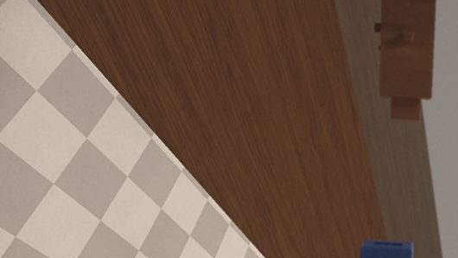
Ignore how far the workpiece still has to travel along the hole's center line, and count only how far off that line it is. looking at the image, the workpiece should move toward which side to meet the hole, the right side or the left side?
the left side
